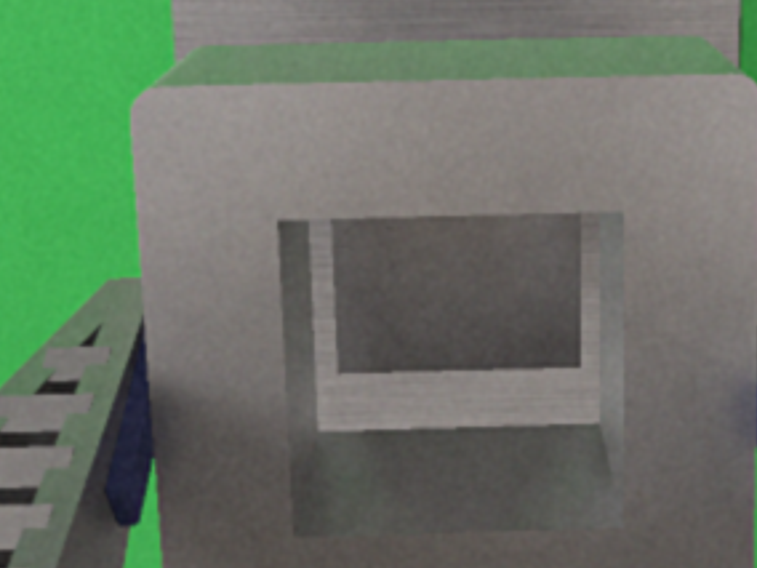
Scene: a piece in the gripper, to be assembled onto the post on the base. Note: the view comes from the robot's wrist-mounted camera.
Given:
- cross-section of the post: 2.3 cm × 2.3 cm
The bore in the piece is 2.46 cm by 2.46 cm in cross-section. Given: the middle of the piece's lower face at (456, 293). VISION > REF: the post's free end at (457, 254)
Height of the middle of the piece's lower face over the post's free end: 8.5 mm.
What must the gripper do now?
It's lined up and straight, so slide it straight on.
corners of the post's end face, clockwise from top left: (327, 136), (580, 131), (581, 367), (337, 374)
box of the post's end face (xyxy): [327, 131, 581, 374]
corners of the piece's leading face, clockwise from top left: (180, 45), (716, 34), (709, 522), (211, 537)
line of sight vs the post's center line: 20.6 deg
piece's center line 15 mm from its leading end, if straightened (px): (454, 374)
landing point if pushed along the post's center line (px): (456, 258)
